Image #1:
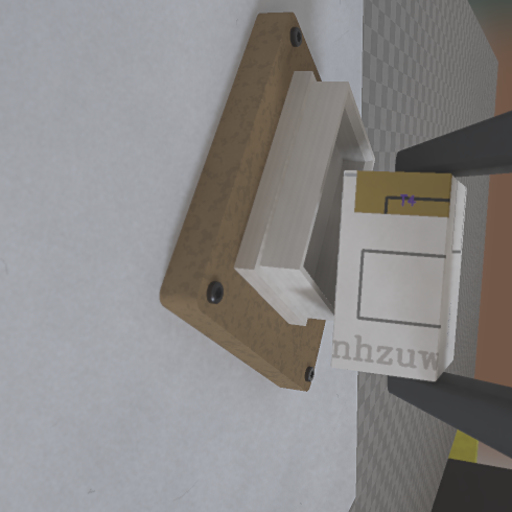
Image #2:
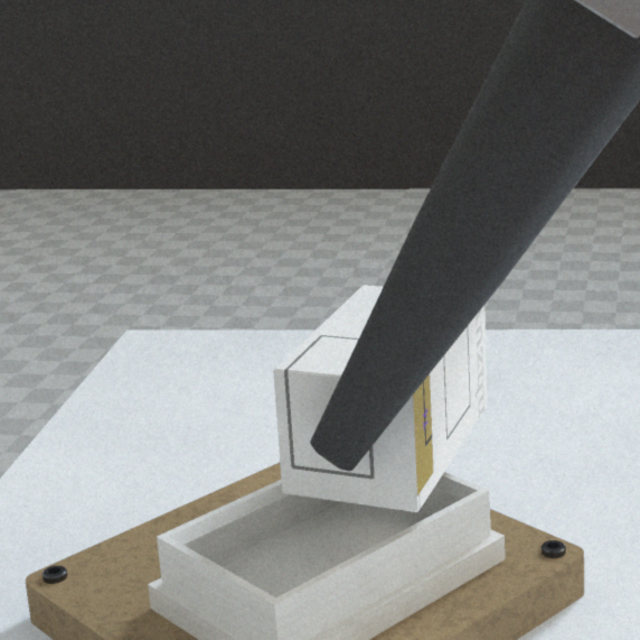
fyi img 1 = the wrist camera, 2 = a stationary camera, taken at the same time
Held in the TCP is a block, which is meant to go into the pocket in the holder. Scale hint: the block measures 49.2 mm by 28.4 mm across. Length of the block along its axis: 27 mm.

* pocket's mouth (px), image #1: [343, 205]
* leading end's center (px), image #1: [354, 268]
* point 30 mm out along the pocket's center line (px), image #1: [447, 212]
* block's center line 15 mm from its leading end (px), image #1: [408, 272]
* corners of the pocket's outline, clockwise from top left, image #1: [349, 100], [370, 161], [338, 305], [307, 262]
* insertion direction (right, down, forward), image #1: [-0.96, -0.09, 0.28]
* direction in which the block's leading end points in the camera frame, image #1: [-0.96, -0.08, 0.28]
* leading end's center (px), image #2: [391, 448]
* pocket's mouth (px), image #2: [326, 512]
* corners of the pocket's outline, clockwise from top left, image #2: [182, 535], [366, 449], [464, 491], [277, 589]
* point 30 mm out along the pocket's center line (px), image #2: [316, 375]
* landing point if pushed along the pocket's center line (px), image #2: [392, 479]
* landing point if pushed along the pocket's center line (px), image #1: [329, 265]
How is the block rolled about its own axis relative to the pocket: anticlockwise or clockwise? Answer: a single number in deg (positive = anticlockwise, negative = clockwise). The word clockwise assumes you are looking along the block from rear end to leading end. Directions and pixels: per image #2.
26
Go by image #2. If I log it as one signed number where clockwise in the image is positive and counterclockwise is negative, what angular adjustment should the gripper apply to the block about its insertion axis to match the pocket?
26°
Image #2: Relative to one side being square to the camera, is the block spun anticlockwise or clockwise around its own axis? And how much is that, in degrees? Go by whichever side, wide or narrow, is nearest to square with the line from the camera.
21° clockwise
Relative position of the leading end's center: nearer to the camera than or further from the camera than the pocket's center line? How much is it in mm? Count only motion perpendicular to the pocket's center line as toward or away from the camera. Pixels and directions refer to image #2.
13 mm further
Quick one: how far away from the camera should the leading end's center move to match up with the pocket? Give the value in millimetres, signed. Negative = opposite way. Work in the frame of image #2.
-13
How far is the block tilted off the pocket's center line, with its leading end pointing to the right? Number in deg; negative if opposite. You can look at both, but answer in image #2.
0
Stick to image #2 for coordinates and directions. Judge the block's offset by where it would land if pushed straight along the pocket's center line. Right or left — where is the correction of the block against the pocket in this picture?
Left
